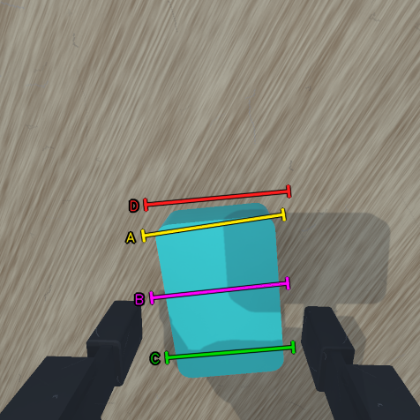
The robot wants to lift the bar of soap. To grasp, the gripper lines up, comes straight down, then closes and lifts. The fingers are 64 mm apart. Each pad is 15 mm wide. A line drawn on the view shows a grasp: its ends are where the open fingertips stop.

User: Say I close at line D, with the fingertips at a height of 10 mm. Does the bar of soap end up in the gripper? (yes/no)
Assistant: no
